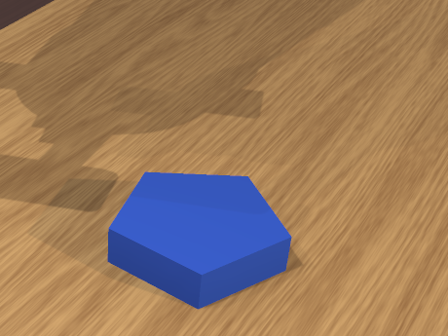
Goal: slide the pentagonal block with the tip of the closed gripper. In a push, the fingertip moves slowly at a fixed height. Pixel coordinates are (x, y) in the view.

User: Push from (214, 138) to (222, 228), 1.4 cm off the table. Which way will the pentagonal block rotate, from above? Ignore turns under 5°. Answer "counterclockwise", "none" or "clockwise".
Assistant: clockwise
